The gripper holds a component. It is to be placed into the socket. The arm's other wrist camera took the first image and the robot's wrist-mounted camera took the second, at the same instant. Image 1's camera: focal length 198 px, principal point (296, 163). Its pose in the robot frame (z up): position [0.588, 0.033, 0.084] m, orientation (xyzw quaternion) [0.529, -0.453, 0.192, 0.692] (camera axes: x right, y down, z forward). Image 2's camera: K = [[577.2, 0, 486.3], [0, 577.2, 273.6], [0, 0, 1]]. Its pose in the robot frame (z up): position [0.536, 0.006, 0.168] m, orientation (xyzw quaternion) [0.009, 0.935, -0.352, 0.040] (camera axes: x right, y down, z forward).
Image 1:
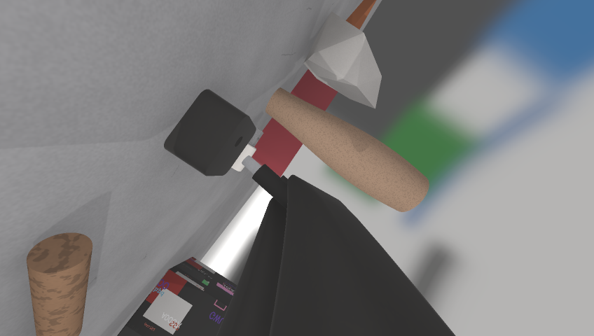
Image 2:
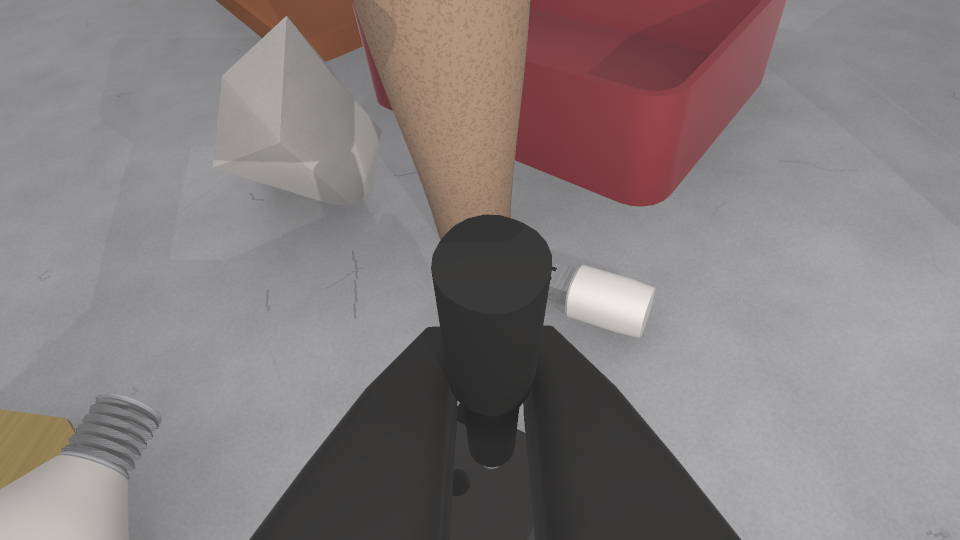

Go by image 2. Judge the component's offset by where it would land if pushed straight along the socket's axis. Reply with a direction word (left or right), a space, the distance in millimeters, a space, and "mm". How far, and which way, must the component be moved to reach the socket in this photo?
left 7.2 mm

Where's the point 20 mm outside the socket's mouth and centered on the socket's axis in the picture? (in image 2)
(442, 433)

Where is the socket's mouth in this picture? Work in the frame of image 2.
(457, 482)

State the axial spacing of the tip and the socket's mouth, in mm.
5.0

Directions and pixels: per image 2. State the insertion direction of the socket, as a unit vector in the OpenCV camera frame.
[0.08, 0.66, 0.75]

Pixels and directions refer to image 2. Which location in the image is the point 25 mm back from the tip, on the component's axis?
(491, 405)

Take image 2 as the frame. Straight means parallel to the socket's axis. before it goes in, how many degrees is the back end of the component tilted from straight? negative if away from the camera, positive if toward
+9°

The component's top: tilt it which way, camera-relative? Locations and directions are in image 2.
Away from the camera.

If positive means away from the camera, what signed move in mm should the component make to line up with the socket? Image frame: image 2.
-0.9 mm

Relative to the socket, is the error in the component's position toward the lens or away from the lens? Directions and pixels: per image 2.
Away from the lens

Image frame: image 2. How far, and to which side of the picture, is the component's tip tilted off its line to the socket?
2° to the left

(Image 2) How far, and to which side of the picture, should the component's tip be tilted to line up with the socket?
2° to the right

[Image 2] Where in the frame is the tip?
(491, 456)

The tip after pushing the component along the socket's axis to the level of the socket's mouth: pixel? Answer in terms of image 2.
(493, 467)

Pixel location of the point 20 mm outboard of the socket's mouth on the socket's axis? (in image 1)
(281, 170)

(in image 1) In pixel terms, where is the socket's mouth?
(238, 141)

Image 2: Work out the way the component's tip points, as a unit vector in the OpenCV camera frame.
[0.01, 0.55, 0.83]

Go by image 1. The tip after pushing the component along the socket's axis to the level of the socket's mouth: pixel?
(235, 152)

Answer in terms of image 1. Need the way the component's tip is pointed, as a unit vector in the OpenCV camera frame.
[-0.75, -0.66, 0.06]

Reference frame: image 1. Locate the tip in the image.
(245, 159)

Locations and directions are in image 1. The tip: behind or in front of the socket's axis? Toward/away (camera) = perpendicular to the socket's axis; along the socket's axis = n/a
behind

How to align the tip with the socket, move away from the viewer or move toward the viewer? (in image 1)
toward
